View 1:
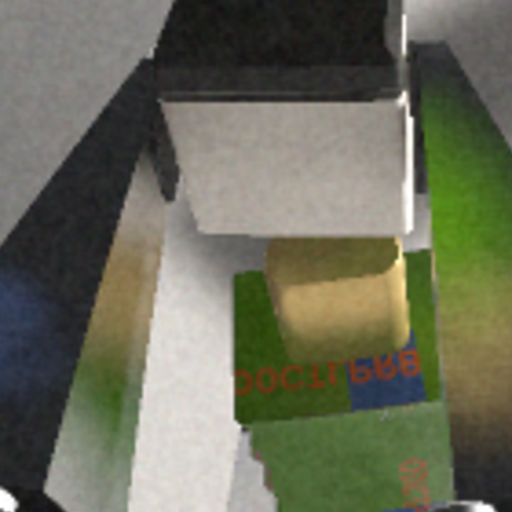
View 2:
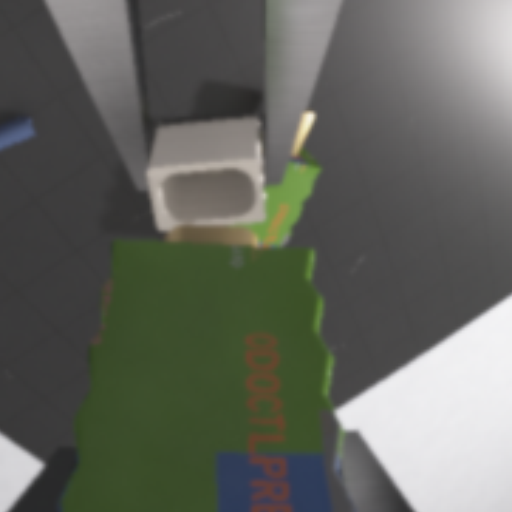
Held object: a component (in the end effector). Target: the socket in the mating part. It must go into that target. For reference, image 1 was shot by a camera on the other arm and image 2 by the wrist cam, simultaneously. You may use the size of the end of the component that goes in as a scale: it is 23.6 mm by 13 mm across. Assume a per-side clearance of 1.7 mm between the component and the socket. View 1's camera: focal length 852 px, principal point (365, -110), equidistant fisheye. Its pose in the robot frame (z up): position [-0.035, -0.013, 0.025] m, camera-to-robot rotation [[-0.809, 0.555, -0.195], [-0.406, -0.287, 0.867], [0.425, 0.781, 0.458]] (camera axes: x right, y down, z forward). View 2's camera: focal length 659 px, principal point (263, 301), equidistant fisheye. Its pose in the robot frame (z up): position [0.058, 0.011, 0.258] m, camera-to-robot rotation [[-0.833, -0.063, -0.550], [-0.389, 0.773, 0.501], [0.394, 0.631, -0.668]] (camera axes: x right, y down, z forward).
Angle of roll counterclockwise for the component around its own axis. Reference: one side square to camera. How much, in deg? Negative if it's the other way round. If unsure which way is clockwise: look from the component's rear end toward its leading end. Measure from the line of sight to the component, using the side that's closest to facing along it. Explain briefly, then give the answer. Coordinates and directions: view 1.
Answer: Across its leading end, its midline runs from (265, 260) to (397, 243)
Square to the camera, that would run from (266, 262) to (397, 241)
So it's rolled about 2° counterclockwise
So: +2

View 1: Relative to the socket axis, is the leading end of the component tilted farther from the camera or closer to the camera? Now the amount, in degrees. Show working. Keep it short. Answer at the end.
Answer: Leading end at (331, 252)
50 mm back along its center line: (357, 394)
If it were straight, that would be at (355, 392)
The difference has a component of 2.6 px closer to the camera
At about 3.94 px/mm, that's 2.6 / 3.94 = 0.7 mm
Its rear end leans asin(0.7 / 50) = 1° that way, so its leading end points farther from the camera
So: 1° farther

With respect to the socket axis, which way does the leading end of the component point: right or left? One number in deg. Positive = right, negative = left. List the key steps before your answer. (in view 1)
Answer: Leading end at (331, 252)
50 mm back along its center line: (357, 394)
If it were straight, that would be at (355, 392)
The difference has a component of 1.5 px right
At about 4.77 px/mm, that's 1.5 / 4.77 = 0.3 mm
Its rear end leans asin(0.3 / 50) = 0° that way
So: 0

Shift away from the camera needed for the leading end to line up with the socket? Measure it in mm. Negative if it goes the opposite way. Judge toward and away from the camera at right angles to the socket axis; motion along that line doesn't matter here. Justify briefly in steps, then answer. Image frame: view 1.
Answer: View 1: leading end at (331, 252), socket at (308, 184)
View 2: leading end at (211, 245), socket at (207, 195)
Let g be the gap along the axis, d the offset away from view 1's camera, and s the offset to the right in view 1
s ≈ 1.9 mm
In view 1 it looks 12.3 mm out along the axis: 0.69 g - 0.72 d + 0.01 s = 12.3
In view 2 it looks 12.5 mm out along the axis: 0.53 g + 0.85 d + 0.03 s = 12.5
Solving: g = 20.0 mm, d = 2.1 mm
So: -2.1

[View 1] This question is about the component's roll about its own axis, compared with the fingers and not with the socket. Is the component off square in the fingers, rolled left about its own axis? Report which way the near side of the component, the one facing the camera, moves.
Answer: no

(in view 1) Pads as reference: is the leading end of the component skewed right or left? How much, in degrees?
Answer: 1° left

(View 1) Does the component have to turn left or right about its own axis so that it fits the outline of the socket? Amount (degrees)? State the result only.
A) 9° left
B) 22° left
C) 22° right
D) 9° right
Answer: A
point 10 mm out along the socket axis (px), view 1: (315, 226)
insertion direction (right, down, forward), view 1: [-0.07, -0.89, -0.46]
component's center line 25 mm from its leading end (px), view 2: (209, 309)
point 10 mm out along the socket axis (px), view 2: (206, 215)
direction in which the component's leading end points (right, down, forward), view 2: [-0.04, -0.65, 0.76]
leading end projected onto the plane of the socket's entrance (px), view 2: (213, 202)
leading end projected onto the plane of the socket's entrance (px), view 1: (318, 172)

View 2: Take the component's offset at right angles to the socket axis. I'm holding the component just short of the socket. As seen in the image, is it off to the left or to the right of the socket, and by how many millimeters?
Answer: To the right, 1.8 mm

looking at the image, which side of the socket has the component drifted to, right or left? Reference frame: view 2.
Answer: right

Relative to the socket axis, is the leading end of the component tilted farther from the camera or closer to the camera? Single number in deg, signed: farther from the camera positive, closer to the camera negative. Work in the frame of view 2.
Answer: +1
